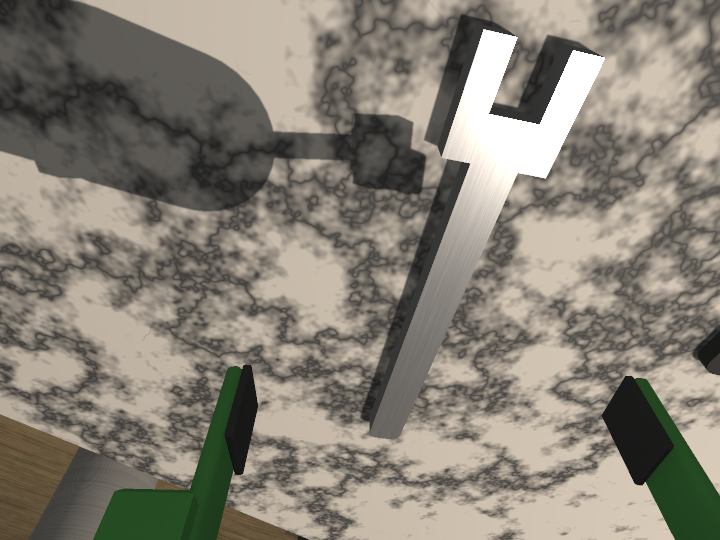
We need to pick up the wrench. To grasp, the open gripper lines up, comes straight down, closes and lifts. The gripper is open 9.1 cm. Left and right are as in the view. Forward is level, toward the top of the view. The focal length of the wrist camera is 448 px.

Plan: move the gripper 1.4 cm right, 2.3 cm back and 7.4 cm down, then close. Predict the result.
The fingers miss it, and close on air.

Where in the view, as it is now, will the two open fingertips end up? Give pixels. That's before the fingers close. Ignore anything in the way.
(330, 276) and (549, 283)
